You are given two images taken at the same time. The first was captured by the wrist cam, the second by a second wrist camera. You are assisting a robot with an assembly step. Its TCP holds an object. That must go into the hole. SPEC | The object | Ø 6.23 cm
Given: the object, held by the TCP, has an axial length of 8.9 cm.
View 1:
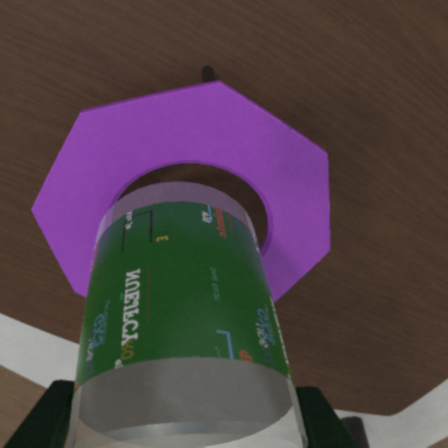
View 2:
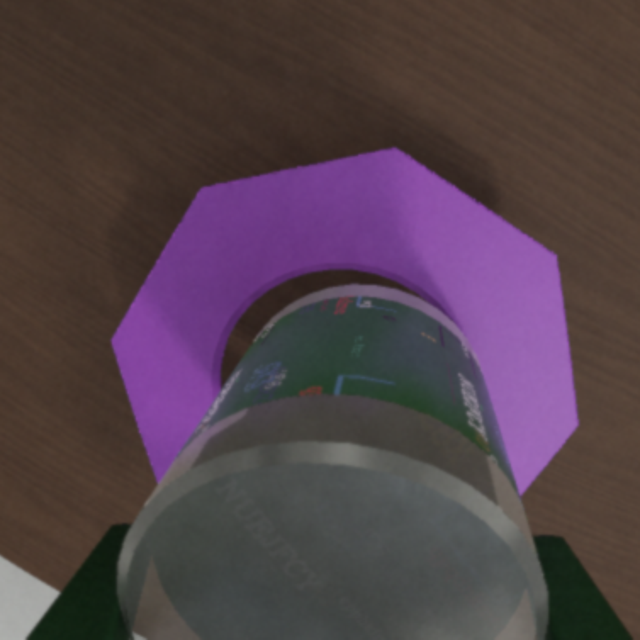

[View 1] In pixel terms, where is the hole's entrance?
[189, 234]
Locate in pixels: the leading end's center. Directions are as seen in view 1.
[175, 244]
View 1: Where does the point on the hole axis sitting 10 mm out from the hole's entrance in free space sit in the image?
[189, 250]
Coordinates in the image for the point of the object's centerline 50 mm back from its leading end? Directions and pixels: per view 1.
[181, 351]
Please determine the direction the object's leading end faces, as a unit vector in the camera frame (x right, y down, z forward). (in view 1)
[-0.07, -0.55, 0.83]
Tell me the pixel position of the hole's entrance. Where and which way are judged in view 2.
[341, 390]
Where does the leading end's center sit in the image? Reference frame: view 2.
[361, 401]
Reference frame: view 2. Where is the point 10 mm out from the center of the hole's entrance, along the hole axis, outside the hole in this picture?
[339, 406]
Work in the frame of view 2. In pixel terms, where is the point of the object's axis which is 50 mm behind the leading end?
[347, 501]
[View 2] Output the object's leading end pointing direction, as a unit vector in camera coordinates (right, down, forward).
[0.06, -0.09, 0.99]
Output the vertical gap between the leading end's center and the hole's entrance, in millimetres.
6 mm
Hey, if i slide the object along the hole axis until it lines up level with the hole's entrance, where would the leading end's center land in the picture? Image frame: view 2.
[362, 391]
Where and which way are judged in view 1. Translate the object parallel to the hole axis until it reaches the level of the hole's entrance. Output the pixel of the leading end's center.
[176, 234]
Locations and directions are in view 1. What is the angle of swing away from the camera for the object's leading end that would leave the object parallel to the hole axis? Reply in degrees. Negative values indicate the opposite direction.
2
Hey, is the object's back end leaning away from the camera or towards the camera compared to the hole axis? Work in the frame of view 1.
Away
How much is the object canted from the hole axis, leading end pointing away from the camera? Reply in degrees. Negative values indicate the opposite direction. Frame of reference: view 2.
2
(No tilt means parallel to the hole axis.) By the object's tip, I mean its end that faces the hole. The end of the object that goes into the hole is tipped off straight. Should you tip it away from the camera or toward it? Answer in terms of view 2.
toward
